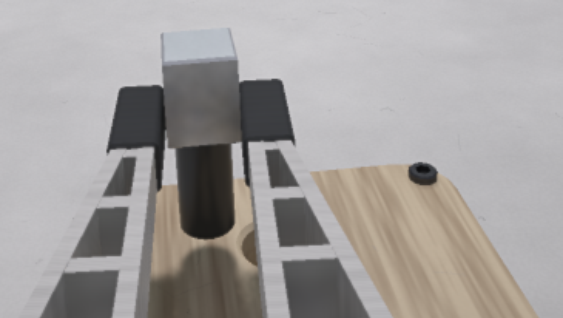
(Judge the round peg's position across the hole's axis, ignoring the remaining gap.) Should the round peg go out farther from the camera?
Yes

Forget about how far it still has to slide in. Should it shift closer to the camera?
No

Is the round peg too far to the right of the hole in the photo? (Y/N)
N

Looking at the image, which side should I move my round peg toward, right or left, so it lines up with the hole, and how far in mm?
Right, 12.4 mm

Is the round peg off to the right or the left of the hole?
It's off to the left.
